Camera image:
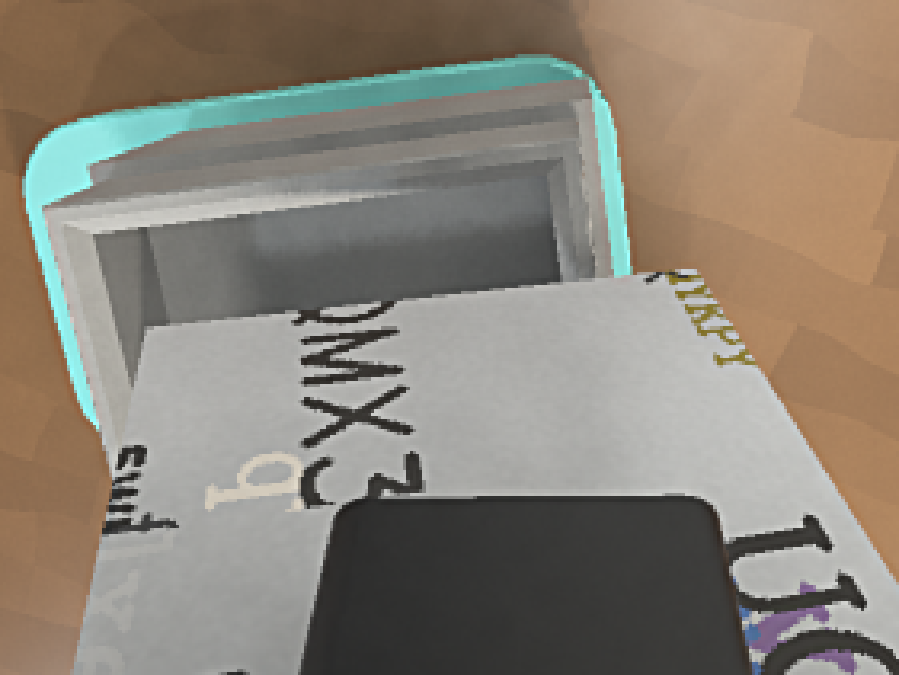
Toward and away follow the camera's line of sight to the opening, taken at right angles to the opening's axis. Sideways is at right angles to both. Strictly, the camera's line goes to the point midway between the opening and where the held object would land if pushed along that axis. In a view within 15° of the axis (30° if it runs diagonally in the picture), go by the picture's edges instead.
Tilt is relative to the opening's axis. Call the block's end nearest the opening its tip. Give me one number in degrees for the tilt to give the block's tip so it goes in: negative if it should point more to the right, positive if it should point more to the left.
-19.5°

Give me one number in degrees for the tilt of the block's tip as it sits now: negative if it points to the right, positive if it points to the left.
+19.5°

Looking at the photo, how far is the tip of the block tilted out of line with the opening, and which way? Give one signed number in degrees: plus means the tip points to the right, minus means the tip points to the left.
-19.5°

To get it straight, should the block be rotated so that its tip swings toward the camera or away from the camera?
Away from the camera

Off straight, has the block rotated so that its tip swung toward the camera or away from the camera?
Toward the camera

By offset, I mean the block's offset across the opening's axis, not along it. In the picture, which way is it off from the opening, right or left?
right

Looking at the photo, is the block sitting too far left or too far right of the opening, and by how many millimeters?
Too far right, 12.5 mm

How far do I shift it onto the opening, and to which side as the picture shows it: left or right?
12.5 mm to the left

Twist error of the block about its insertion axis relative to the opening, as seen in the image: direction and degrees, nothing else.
clockwise 6.6°

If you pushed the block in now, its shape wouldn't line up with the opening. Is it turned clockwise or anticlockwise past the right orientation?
It's turned clockwise past it.

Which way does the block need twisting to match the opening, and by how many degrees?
Counterclockwise, 6.6°
